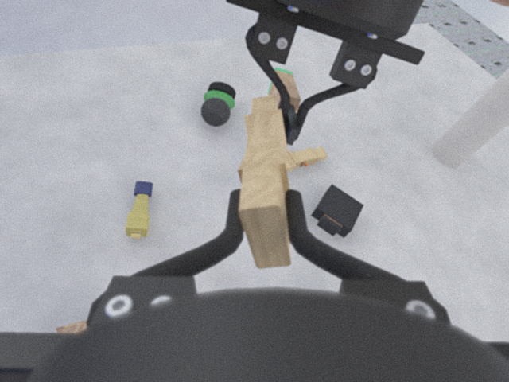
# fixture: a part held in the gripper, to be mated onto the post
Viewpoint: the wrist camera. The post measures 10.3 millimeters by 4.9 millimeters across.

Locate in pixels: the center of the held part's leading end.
(266,112)

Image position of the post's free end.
(291,136)

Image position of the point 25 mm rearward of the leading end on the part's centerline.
(266,141)

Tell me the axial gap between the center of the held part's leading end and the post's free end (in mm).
0.8

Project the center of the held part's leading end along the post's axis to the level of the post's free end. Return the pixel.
(266,111)

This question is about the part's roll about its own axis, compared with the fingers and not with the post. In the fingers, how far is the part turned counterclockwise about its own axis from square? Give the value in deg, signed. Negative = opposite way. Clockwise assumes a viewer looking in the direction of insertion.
11

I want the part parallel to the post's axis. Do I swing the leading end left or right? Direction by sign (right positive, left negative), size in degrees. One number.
-3

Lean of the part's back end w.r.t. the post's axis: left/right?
Left

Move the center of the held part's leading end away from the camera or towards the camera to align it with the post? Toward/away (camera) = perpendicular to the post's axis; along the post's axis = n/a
Away

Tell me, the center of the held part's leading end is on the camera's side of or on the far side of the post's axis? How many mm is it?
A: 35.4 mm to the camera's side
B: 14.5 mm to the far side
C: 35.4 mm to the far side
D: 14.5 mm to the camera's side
D

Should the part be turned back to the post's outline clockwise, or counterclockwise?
clockwise

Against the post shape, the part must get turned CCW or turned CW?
CW

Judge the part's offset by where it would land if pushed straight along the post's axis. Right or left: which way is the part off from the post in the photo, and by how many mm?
Left, 9.6 mm

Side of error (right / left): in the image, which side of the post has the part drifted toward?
Left

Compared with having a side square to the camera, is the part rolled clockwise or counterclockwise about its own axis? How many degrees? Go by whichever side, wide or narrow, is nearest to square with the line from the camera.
10 deg counterclockwise

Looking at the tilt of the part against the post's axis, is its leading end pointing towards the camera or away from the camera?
Towards

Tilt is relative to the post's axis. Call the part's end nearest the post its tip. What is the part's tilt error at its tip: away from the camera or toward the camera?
The tip is off by 4° toward the camera.
